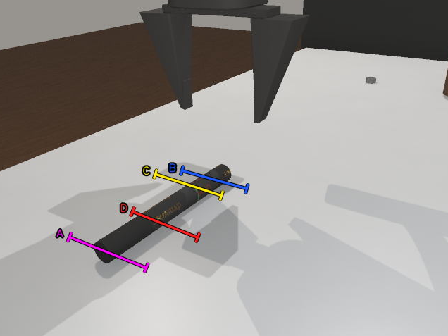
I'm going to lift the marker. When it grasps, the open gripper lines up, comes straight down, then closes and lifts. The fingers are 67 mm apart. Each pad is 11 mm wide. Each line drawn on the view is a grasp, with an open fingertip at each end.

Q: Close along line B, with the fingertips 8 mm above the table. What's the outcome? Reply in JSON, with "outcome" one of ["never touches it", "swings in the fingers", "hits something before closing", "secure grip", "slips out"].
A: {"outcome": "secure grip"}
